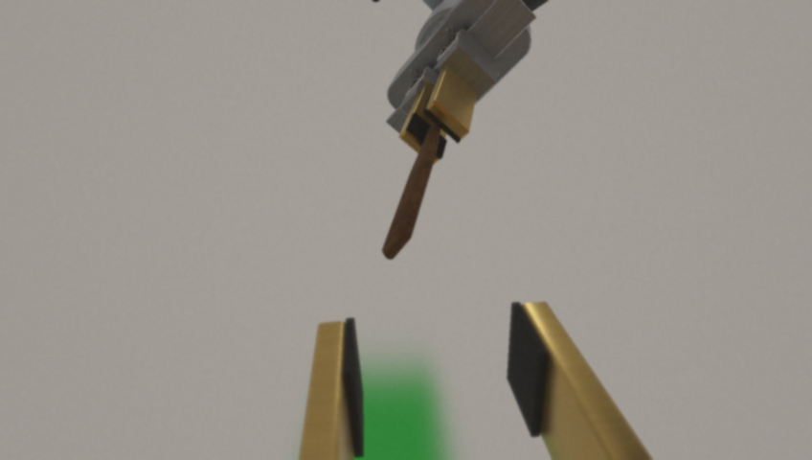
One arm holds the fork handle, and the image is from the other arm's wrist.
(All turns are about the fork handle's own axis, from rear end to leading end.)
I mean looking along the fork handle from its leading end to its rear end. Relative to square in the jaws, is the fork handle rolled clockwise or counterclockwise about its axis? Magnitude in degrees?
9° counterclockwise
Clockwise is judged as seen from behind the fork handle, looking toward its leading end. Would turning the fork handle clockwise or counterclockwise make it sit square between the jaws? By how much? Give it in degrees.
9° counterclockwise
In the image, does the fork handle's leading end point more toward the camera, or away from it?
toward
